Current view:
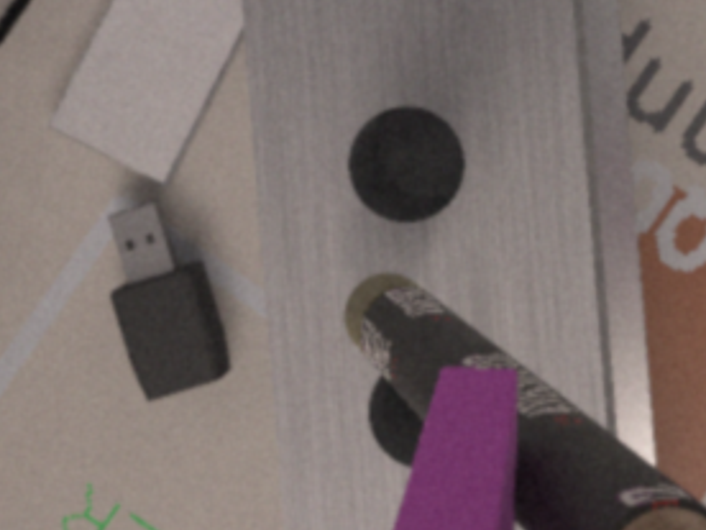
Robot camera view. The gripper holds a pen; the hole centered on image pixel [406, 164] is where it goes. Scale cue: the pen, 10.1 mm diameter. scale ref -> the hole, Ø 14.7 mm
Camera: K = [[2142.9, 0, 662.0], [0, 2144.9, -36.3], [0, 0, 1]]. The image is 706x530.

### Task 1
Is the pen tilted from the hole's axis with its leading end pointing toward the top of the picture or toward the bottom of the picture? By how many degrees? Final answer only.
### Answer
0°
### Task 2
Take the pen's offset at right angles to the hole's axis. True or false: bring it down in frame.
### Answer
False
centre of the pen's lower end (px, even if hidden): (385, 313)
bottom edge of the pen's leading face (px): (385, 347)
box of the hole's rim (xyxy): [348, 106, 465, 223]
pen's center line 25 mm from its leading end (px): (420, 346)
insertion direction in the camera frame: [-0.02, 0.01, 1.00]
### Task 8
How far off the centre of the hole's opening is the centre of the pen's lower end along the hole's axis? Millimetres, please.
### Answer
Can't tell exactly when looking along the axis: about 0 to 16 mm. A side view would help.
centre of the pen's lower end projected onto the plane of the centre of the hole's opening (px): (396, 297)
